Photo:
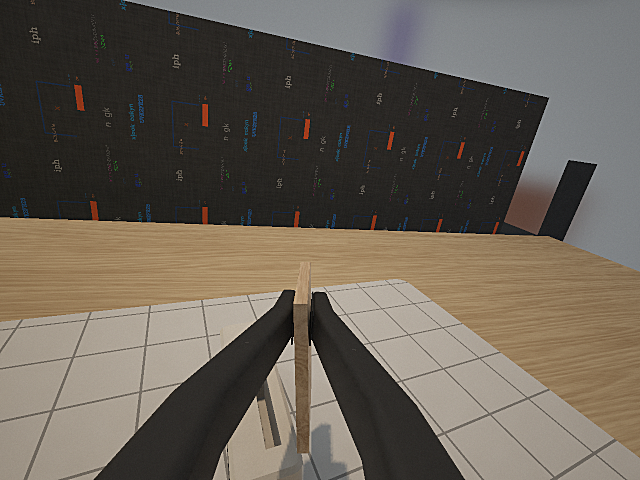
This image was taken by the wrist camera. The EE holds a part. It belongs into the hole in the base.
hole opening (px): (264, 400)
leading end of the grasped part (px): (305, 408)
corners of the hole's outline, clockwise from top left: (250, 366), (263, 363), (281, 444), (265, 449)
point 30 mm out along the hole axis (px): (262, 353)
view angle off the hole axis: 40°
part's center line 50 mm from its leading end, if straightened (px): (308, 322)
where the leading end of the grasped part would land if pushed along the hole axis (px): (305, 414)
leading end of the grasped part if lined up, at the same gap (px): (264, 393)
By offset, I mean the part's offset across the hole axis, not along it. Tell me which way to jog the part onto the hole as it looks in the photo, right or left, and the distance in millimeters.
Left, 20 millimeters
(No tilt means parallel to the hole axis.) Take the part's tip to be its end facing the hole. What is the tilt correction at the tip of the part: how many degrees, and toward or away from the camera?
9° away from the camera
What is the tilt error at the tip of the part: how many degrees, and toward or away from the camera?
9° toward the camera
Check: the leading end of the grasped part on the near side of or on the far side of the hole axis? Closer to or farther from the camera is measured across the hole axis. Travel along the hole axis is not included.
near side
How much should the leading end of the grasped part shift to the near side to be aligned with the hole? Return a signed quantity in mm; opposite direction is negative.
-9
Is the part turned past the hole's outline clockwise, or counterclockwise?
clockwise
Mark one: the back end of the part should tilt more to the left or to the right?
right
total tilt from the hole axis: 9°
